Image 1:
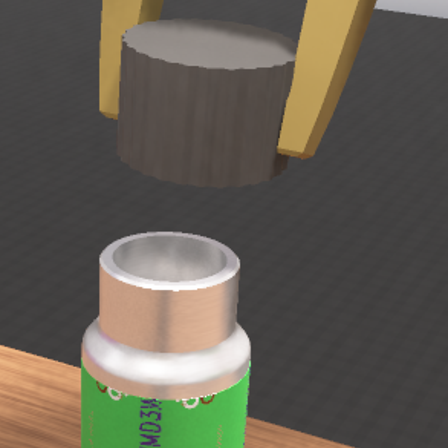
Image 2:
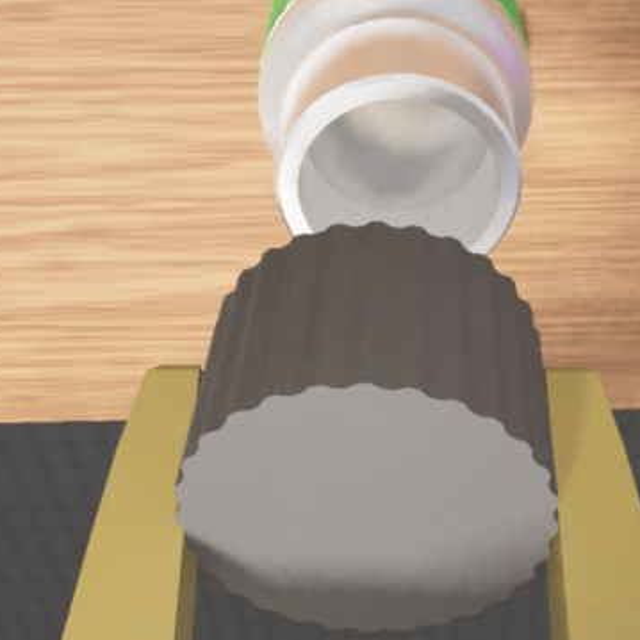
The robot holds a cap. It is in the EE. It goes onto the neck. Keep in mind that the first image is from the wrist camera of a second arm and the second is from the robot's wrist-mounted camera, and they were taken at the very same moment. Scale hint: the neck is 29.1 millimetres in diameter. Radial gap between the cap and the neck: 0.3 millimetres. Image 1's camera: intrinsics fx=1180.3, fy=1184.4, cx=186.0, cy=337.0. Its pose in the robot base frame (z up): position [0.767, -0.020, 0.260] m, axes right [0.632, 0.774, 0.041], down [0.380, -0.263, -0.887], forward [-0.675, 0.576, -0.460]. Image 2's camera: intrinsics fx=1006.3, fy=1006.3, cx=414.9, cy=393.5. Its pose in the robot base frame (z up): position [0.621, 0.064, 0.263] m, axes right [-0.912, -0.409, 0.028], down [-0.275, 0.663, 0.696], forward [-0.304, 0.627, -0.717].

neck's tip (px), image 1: (169, 257)
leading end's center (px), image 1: (202, 154)
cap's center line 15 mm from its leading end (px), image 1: (208, 82)
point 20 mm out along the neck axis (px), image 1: (173, 165)
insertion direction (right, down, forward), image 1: [-0.04, 0.89, 0.46]
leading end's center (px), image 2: (377, 357)
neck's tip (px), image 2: (399, 192)
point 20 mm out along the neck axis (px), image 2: (402, 299)
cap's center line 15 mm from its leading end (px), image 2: (370, 460)
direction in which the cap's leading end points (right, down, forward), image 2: [0.02, -0.69, 0.73]
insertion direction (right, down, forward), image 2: [-0.03, -0.70, 0.72]
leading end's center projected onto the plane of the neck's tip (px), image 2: (377, 244)
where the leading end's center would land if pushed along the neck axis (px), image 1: (197, 248)
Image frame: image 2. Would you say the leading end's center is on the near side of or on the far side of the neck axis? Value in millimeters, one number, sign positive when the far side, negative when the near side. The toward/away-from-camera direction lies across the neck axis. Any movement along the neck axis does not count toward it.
7.5
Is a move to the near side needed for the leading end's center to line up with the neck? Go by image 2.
yes
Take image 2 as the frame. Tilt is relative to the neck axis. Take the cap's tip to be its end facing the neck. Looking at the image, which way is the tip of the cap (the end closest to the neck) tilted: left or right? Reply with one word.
right
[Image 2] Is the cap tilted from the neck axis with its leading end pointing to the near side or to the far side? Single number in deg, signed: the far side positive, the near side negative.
1
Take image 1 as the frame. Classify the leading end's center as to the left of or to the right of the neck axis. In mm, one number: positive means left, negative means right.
-5.7
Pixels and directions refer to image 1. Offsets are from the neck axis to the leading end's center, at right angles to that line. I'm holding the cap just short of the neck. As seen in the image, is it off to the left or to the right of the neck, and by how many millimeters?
To the right, 5.7 mm
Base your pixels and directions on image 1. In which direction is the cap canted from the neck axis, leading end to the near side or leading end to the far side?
far side
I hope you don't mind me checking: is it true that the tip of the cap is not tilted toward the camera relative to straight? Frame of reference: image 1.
Yes
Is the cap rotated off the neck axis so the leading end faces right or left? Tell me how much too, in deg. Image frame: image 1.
2° left
